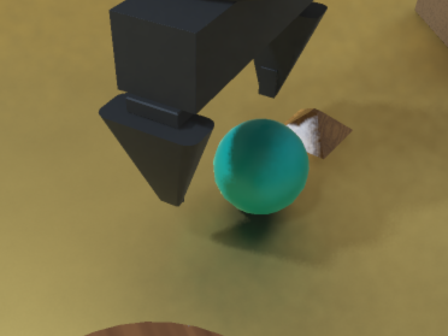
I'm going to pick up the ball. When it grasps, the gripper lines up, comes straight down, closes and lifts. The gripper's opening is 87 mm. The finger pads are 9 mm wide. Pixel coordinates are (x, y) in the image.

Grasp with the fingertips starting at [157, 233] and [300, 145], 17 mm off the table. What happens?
It's held firmly, and lifts cleanly.
